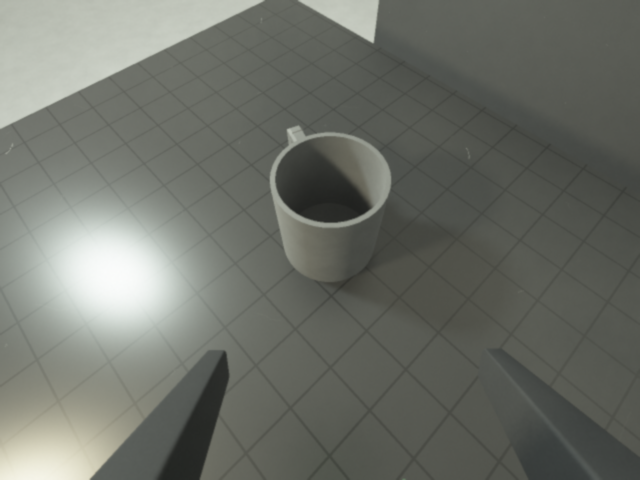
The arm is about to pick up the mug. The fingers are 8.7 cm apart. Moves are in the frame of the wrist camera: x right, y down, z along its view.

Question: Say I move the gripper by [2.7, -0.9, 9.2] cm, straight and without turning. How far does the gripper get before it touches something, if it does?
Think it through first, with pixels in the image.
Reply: Path of the gripper's tip: [353, 363] to [383, 295]
Height above the table: 15.3 cm to 7.7 cm
Nothing is in the way.
Answer: All the way

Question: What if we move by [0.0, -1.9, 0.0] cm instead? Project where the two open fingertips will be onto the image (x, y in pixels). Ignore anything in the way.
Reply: [228, 308] and [479, 306]

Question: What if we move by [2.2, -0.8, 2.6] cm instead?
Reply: [297, 322] and [504, 320]

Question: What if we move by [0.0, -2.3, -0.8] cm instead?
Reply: [221, 301] and [492, 299]
